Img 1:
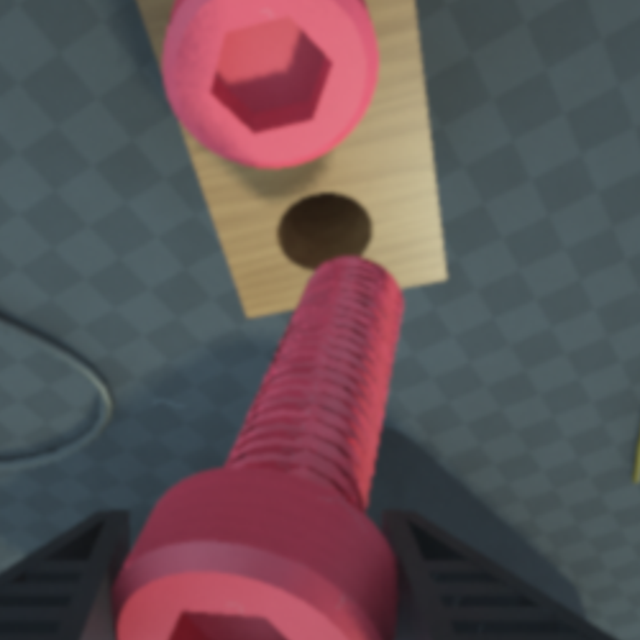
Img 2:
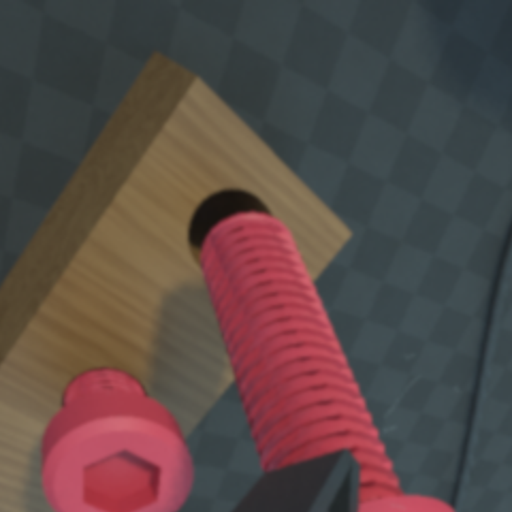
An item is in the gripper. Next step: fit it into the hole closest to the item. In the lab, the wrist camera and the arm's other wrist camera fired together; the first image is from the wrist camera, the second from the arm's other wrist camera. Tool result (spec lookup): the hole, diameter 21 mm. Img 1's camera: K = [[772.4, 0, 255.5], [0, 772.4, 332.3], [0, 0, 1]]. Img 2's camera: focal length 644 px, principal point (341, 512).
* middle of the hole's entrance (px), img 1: (324, 233)
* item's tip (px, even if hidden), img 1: (353, 299)
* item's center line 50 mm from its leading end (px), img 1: (303, 458)
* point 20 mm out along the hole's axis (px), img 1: (331, 290)
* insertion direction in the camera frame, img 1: [0.00, -0.67, 0.75]
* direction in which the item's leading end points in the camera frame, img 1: [0.25, -0.49, 0.84]
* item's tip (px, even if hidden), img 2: (247, 255)
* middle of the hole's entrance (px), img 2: (233, 237)
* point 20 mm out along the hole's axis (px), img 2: (256, 266)
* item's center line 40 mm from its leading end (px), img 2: (301, 401)
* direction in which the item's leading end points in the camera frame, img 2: [-0.30, -0.82, 0.49]
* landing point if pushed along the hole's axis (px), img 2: (222, 222)
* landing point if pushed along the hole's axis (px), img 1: (343, 232)

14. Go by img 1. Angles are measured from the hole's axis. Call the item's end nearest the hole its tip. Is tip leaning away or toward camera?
away

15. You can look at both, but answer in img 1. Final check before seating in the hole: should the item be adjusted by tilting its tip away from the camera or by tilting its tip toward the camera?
It should be adjusted by tilting its tip 14° toward the camera.

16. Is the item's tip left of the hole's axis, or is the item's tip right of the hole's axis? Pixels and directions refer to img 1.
right

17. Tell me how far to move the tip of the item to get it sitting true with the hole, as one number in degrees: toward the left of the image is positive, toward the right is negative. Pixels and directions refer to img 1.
12°

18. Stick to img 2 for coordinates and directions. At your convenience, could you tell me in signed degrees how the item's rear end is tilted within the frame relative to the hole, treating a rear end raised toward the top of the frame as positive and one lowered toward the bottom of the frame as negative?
-18°

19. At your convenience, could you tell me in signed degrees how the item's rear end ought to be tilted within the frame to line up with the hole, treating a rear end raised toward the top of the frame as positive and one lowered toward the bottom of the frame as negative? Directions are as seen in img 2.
+18°

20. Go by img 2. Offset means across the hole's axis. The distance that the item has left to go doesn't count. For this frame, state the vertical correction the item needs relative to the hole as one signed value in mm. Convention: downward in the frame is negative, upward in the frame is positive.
-3.5 mm

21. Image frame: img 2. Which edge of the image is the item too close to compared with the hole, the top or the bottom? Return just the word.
top
